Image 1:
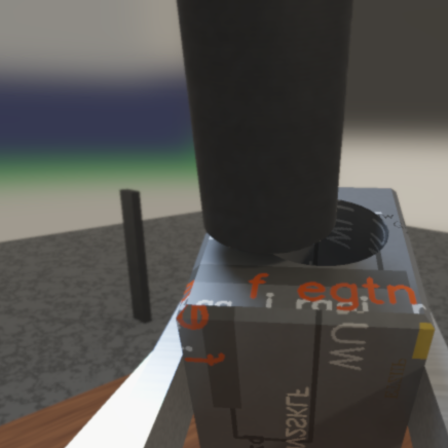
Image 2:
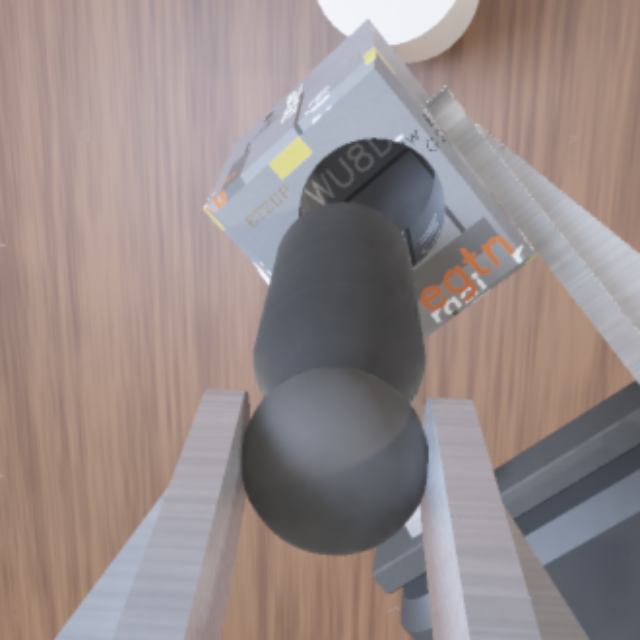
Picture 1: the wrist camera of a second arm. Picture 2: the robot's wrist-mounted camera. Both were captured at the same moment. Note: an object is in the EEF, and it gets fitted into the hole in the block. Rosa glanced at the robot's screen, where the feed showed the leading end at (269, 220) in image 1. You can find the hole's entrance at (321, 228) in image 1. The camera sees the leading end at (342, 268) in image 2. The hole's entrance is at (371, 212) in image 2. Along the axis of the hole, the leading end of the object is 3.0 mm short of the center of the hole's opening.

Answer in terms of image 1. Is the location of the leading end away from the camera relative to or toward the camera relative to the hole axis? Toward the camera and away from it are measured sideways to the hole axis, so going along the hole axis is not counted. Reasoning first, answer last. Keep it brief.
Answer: Image 1: leading end at (269, 220), hole at (321, 228)
Image 2: leading end at (342, 268), hole at (371, 212)
Let g be the gap along the axis, d the offset away from image 1's camera, and s the offset to the right in image 1
s ≈ -8.5 mm
In image 1 it looks 0.9 mm out along the axis: 0.87 g + 0.5 d + 0.03 s = 0.9
In image 2 it looks 7.9 mm out along the axis: 0.29 g - 0.78 d - 0.56 s = 7.9
Solving: g = 3.0 mm, d = -2.9 mm
So: toward
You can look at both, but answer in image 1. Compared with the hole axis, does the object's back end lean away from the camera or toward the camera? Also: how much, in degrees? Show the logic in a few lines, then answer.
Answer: Leading end at (269, 220)
20 mm back along its center line: (266, 86)
If it were straight, that would be at (267, 87)
The difference has a component of 0.5 px away from the camera
At about 2.11 px/mm, that's 0.5 / 2.11 = 0.2 mm
Its back end leans asin(0.2 / 20) = 1° that way, so its leading end points toward the camera
So: away, 1 degree
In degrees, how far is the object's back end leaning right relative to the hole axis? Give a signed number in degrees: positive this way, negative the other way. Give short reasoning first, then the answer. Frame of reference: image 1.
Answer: Leading end at (269, 220)
20 mm back along its center line: (266, 86)
If it were straight, that would be at (267, 87)
The difference has a component of 0.7 px left
At about 7.47 px/mm, that's 0.7 / 7.47 = 0.1 mm
Its back end leans asin(0.1 / 20) = 0° that way
So: 0
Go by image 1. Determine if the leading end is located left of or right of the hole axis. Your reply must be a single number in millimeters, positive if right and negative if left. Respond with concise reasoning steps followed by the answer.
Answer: Leading end at (269, 220), hole at (321, 228)
Gap along the axis ≈ 3.0 mm
Pushed straight in, it lands at (269, 236)
Its miss has a component of 51.1 px left
Scale that way ≈ 5.99 px/mm
Offset = 51.1 / 5.99 = 8.5 mm
So: -8.5
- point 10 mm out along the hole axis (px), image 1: (324, 171)
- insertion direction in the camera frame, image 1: [0.02, 0.77, 0.64]
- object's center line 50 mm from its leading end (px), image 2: (335, 428)
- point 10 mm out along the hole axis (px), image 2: (373, 233)
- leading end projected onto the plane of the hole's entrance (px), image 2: (342, 261)
